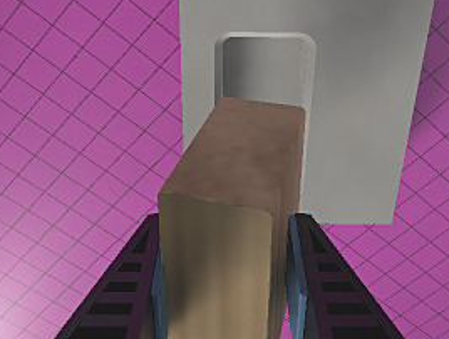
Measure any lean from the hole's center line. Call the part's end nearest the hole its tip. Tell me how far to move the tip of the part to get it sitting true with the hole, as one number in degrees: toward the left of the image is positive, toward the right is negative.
16°
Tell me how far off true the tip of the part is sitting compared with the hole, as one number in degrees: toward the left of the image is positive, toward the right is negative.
-16°
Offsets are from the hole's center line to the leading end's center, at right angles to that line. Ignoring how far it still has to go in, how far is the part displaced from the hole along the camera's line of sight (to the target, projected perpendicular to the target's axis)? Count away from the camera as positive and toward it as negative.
+3.3 mm
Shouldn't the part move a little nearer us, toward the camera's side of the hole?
Yes
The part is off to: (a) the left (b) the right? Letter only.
a
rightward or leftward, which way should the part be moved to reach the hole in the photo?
rightward
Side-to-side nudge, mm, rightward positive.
2.1 mm
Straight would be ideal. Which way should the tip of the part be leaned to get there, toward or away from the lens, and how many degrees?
Toward the lens, 3°
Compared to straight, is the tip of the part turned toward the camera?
No
